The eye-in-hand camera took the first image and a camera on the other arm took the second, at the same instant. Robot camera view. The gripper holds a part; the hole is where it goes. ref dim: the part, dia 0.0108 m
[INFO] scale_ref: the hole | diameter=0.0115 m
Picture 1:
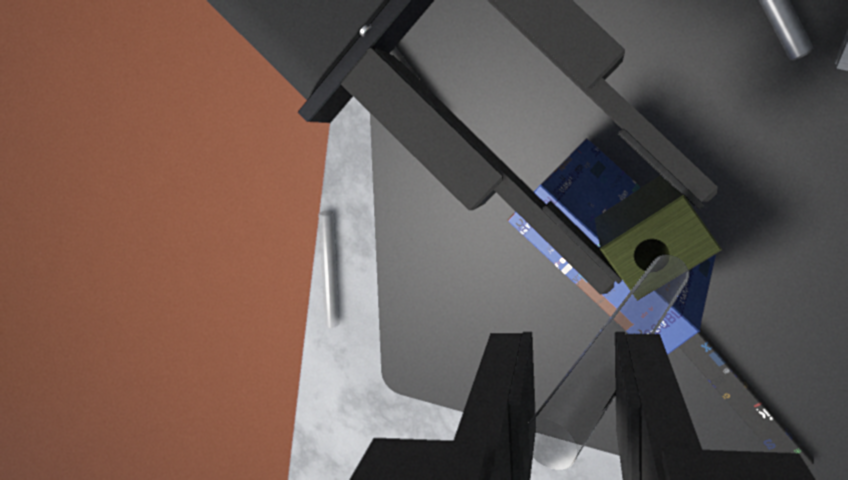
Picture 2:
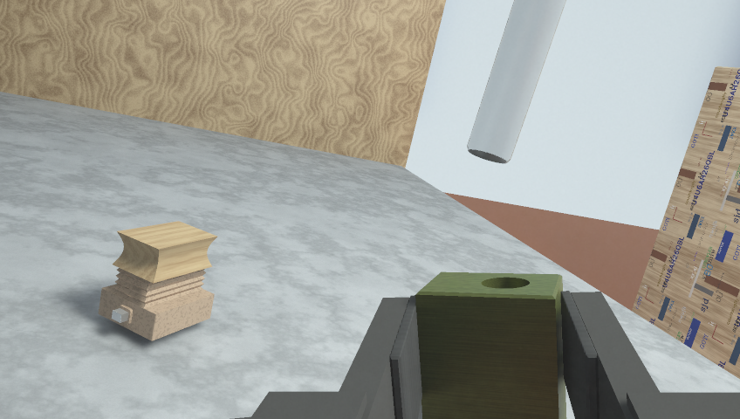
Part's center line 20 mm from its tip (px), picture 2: (515, 73)

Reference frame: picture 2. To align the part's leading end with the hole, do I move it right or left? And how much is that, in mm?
Right, 2.9 mm

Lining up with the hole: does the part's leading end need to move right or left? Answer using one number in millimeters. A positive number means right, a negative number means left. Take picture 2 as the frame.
2.9
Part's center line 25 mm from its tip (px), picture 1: (646, 305)
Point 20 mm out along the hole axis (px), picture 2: (501, 200)
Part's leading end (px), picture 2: (487, 156)
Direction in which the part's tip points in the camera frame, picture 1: [0.53, -0.32, 0.79]
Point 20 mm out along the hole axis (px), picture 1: (658, 270)
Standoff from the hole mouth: 30.7 mm

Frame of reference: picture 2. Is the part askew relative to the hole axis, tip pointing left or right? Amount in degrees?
Left, 21 degrees

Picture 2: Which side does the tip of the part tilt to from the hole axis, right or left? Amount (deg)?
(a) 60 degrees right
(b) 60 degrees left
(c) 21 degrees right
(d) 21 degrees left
d
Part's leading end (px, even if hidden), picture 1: (670, 271)
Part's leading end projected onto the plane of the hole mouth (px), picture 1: (657, 248)
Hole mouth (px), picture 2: (505, 282)
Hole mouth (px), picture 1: (651, 255)

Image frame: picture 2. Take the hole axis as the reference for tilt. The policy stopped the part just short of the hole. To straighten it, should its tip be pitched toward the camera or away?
Its tip should be pitched toward the camera.

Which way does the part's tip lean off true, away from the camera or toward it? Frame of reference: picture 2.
Away
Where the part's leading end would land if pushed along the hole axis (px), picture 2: (492, 283)
